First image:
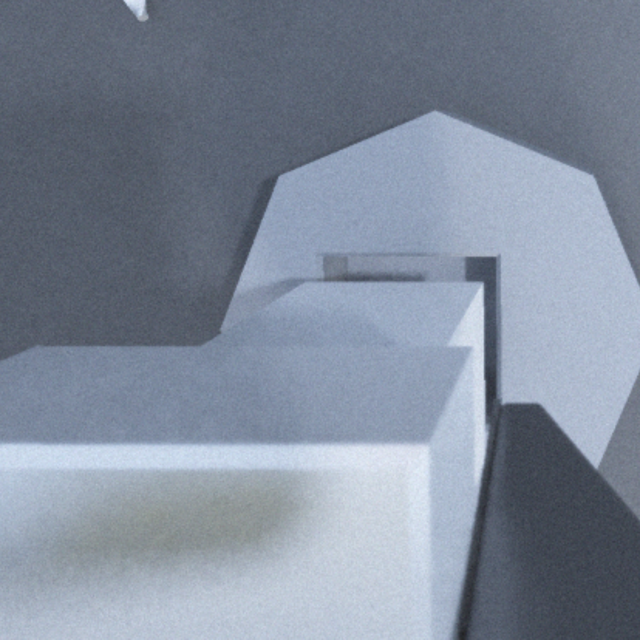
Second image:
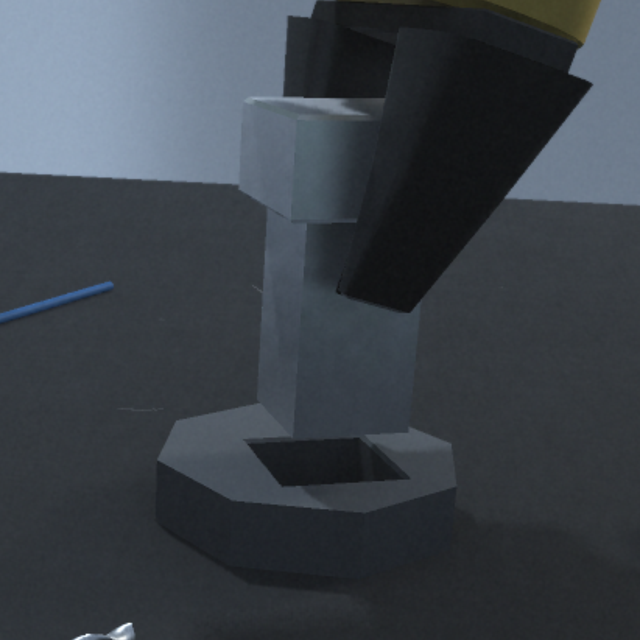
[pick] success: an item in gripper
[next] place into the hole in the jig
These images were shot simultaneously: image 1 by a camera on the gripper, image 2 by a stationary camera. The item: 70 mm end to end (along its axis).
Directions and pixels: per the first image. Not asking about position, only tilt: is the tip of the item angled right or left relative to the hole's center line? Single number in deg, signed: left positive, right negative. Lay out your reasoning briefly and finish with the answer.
Tip at (396, 369)
50 mm back along its center line: (258, 560)
If it were straight, that would be at (259, 560)
The difference has a component of 1.2 px left
At about 11.4 px/mm, that's 1.2 / 11.4 = 0.1 mm
Its tail end leans asin(0.1 / 50) = 0° that way
Answer: 0

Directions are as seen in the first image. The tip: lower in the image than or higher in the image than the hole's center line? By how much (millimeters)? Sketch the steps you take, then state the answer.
Tip at (396, 369), hole at (409, 343)
Gap along the axis ≈ 10.5 mm
Pushed straight in, it lands at (410, 348)
Its miss has a component of 4.9 px down in the image
Scale that way ≈ 5.85 px/mm
Offset = 4.9 / 5.85 = 0.8 mm
Answer: lower, 0.8 mm

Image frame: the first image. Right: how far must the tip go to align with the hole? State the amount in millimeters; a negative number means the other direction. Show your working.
Tip at (396, 369), hole at (409, 343)
Gap along the axis ≈ 10.5 mm
Pushed straight in, it lands at (410, 348)
Its miss has a component of 1.0 px right
Scale that way ≈ 5.98 px/mm
Offset = 1.0 / 5.98 = 0.2 mm
Answer: -0.2
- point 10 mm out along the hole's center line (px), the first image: (395, 362)
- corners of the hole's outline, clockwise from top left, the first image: (321, 257), (495, 257), (496, 426), (326, 426)
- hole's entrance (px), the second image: (323, 458)
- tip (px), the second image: (330, 415)
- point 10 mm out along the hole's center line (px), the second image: (326, 417)
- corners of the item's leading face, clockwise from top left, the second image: (256, 399), (363, 394), (408, 432), (292, 438)
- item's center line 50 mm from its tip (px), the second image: (346, 198)
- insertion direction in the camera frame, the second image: [-0.03, 0.95, 0.31]
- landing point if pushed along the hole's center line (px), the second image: (327, 457)
